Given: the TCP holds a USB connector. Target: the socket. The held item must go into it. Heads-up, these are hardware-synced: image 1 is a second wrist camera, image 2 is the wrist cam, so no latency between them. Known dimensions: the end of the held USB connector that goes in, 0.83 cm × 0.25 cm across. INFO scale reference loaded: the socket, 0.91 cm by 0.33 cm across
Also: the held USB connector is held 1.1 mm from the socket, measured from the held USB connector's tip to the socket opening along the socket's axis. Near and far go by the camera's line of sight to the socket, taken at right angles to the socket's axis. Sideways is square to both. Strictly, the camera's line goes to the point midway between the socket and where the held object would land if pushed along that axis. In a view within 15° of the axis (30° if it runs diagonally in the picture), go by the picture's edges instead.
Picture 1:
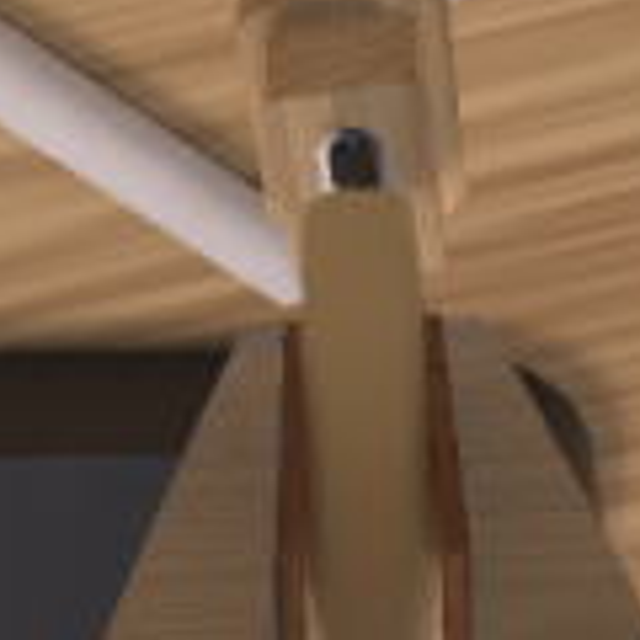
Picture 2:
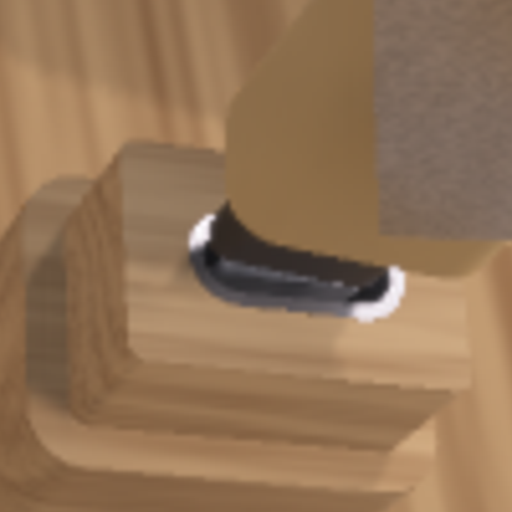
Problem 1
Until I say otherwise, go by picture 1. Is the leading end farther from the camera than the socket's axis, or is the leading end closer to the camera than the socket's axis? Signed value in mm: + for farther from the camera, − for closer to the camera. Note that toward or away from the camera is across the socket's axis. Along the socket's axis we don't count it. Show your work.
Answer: Picture 1: leading end at [357, 189], socket at [356, 187]
Picture 2: leading end at [292, 252], socket at [298, 265]
Let g be the gap along the axis, d the offset away from picture 1's camera, and s the offset to the right in picture 1
s ≈ 0.0 mm
In picture 1 it looks 0.1 mm out along the axis: 0.63 g + 0.77 d = 0.1
In picture 2 it looks -0.6 mm across the axis (right is positive): 0.8 d - 0.6 s = -0.6
Solving: g = 1.1 mm, d = -0.7 mm
Answer: -0.7
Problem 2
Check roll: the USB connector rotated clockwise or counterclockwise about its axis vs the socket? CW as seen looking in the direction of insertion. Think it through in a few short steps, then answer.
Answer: Across its leading end, its midline runs from [339, 190] to [375, 188]
Matched to the socket, that would run from [339, 191] to [375, 186]
So it's rolled about 5° clockwise
Answer: Clockwise
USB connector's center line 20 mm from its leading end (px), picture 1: [365, 399]
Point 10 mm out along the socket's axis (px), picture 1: [360, 286]
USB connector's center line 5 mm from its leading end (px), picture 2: [337, 204]
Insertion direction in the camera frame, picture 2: [-0.38, 0.39, 0.84]
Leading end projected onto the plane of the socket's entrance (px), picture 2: [283, 261]
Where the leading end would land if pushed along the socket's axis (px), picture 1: [356, 179]
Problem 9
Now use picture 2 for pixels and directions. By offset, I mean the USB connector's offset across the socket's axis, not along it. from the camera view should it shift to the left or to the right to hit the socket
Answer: to the right
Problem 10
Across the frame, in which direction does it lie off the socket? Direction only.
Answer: left
